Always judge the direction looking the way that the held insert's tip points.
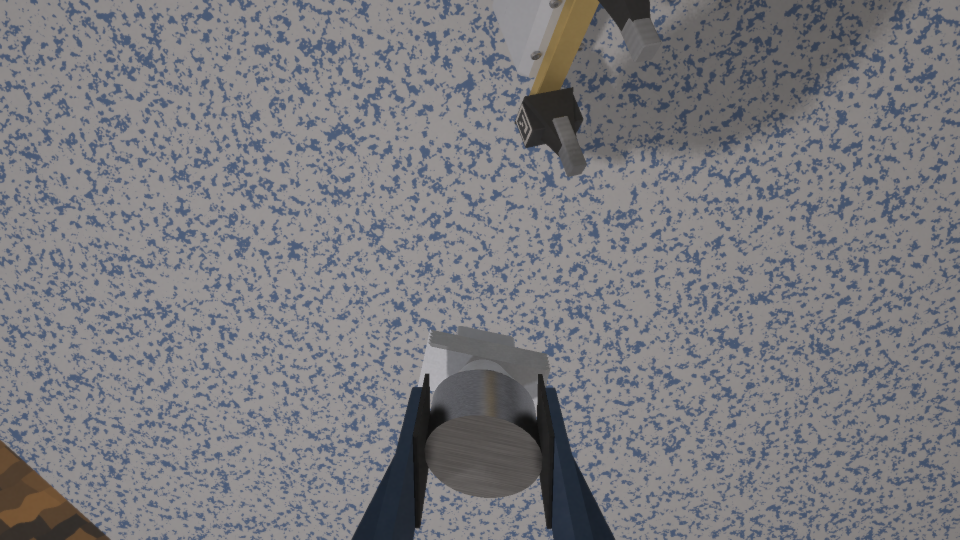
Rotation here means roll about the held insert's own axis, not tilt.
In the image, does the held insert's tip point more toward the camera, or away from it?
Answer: Away
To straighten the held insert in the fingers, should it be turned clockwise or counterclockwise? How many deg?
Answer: Counterclockwise, 12°
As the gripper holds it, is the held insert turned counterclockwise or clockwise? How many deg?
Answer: Clockwise, 12°
